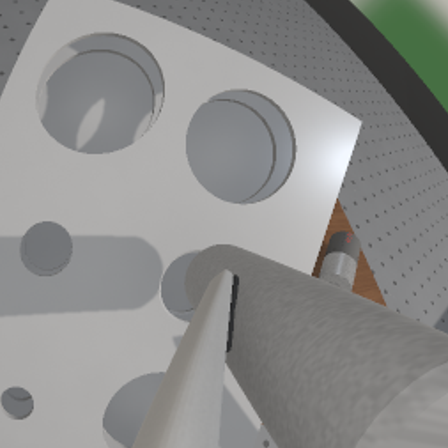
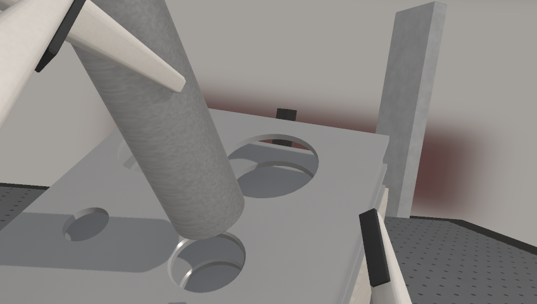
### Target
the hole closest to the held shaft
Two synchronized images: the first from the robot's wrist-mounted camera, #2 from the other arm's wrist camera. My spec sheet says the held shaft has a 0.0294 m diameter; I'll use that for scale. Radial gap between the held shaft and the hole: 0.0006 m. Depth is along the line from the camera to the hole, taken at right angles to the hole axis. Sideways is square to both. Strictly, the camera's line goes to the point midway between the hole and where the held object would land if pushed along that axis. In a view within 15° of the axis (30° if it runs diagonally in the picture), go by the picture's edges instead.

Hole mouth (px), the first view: (195, 287)
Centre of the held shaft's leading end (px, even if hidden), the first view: (221, 281)
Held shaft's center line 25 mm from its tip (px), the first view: (236, 294)
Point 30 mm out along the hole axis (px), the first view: (220, 301)
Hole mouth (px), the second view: (206, 259)
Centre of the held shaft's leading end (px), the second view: (210, 214)
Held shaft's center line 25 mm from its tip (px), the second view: (187, 166)
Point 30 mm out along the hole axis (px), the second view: (192, 207)
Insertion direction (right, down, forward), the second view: [0.10, 0.79, 0.61]
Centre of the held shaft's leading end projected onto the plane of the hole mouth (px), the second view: (218, 248)
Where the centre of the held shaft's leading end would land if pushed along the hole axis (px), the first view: (205, 274)
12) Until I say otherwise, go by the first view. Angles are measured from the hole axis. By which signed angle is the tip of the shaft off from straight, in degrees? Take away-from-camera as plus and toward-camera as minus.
+8°
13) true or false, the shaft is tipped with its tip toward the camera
false
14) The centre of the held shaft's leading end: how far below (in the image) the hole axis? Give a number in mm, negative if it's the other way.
-7.1
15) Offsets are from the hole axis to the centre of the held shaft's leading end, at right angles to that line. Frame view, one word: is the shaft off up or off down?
up
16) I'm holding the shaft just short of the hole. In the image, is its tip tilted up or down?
Up
